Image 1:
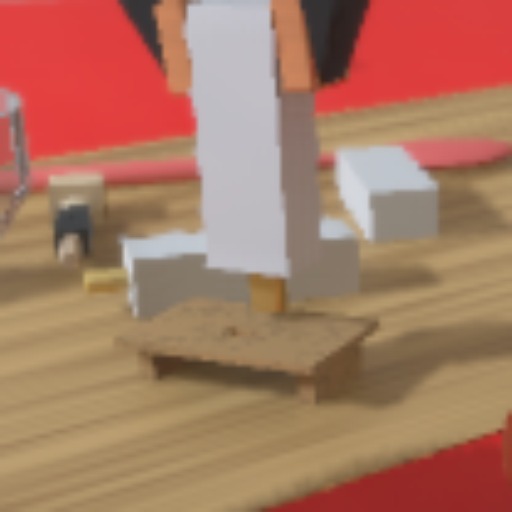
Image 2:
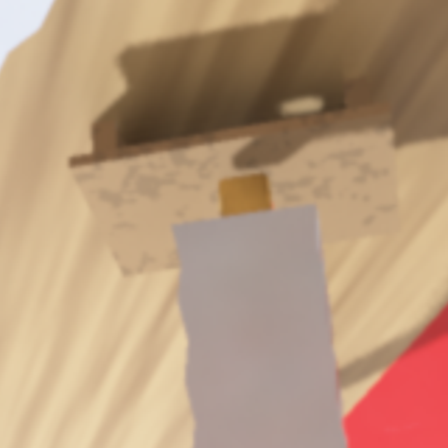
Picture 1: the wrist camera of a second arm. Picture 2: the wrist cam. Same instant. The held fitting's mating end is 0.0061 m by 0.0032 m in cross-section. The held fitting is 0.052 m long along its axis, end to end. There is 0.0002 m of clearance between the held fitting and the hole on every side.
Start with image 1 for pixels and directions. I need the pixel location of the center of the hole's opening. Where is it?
(241, 332)
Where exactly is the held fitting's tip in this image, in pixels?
(269, 309)
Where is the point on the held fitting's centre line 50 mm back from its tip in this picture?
(248, 16)
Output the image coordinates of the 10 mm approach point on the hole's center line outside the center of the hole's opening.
(236, 276)
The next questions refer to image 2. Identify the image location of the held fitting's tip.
(244, 183)
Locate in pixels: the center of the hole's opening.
(246, 211)
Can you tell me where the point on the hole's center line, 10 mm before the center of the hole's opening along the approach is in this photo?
(253, 280)
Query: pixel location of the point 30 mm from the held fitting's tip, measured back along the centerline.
(268, 410)
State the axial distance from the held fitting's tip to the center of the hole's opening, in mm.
1.8 mm
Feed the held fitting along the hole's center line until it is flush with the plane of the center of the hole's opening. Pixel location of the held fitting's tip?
(242, 171)
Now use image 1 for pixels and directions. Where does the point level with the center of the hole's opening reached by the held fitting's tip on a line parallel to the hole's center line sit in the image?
(270, 318)
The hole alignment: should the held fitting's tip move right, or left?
Left
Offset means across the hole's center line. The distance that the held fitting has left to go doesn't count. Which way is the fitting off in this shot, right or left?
It's off to the right.
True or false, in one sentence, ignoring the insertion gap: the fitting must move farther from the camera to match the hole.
False, it must not move farther from the camera.
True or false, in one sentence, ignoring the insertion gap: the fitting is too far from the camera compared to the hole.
True, it is too far from the camera.
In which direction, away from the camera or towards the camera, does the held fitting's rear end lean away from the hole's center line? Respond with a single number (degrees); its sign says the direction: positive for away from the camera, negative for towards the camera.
0
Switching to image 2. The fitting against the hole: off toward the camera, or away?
toward the camera
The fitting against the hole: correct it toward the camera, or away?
away
